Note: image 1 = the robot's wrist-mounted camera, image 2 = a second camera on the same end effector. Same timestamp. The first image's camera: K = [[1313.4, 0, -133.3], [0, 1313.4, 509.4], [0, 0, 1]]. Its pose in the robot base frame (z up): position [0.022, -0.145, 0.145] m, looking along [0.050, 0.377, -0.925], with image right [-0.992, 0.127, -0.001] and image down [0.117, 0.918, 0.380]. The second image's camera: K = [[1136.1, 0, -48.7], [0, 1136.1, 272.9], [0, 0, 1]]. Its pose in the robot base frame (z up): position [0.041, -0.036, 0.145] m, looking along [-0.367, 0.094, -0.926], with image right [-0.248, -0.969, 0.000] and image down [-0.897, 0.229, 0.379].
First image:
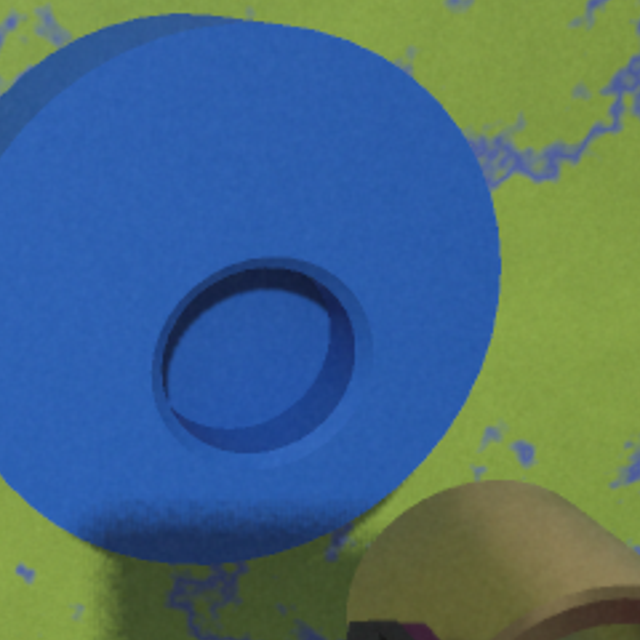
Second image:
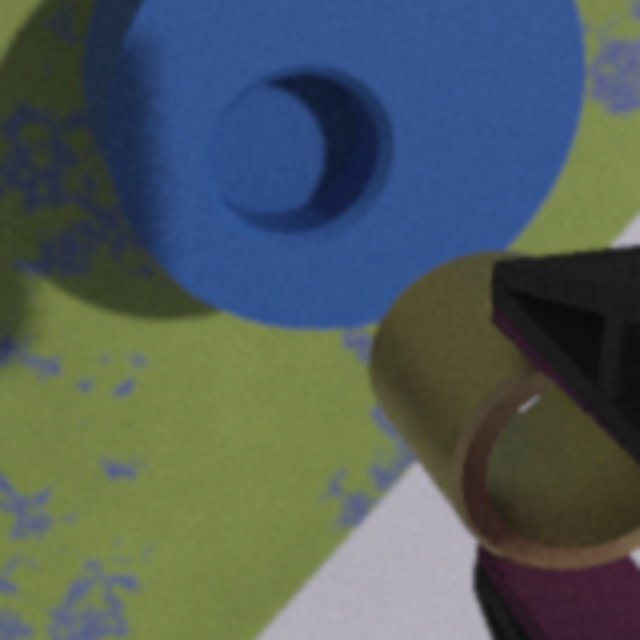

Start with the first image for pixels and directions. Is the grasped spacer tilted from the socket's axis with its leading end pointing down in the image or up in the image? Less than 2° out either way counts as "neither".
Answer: neither
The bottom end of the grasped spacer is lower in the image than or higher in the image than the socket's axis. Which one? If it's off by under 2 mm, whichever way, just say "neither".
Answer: neither
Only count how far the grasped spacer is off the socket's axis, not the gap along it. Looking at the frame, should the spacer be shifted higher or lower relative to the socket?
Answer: Higher
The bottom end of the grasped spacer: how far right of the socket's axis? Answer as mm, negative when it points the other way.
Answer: -0.3
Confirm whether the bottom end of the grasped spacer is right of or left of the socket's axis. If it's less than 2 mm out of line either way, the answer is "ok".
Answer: ok
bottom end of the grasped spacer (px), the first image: (475, 599)
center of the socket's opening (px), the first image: (261, 366)
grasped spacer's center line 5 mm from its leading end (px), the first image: (498, 622)
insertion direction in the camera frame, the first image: [0.00, -0.38, 0.92]
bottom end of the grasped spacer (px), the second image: (480, 353)
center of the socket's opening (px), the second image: (298, 159)
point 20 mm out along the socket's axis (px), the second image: (333, 194)
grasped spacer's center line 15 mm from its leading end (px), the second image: (543, 418)
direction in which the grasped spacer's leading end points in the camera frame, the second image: [0.00, -0.38, 0.93]
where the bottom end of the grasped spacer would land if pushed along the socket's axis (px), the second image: (291, 158)
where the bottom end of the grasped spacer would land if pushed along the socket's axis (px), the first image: (259, 374)
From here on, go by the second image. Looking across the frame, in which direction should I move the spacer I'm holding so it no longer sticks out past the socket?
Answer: To the right.
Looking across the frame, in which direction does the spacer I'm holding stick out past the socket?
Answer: To the left.
